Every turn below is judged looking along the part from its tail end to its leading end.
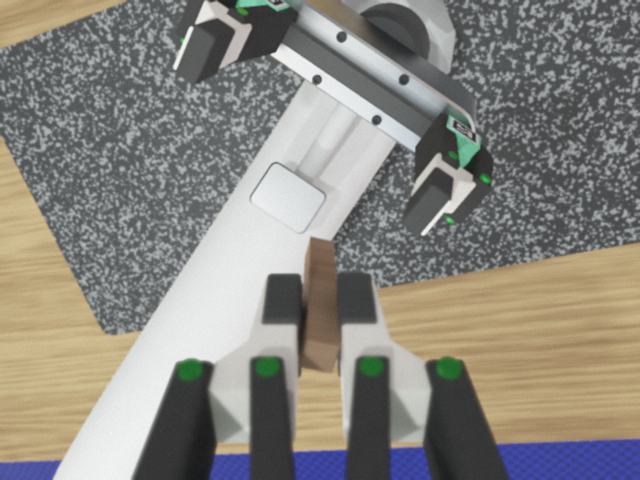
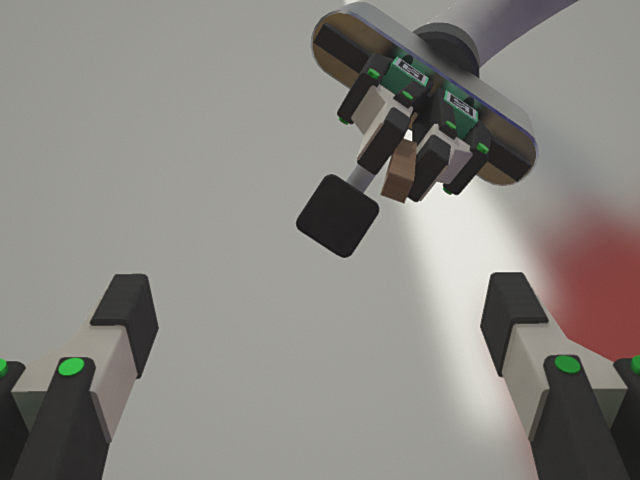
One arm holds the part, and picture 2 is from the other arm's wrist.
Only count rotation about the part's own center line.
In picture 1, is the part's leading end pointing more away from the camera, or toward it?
away
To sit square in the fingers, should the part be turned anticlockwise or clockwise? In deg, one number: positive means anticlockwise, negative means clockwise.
14.3
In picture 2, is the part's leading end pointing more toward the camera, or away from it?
toward
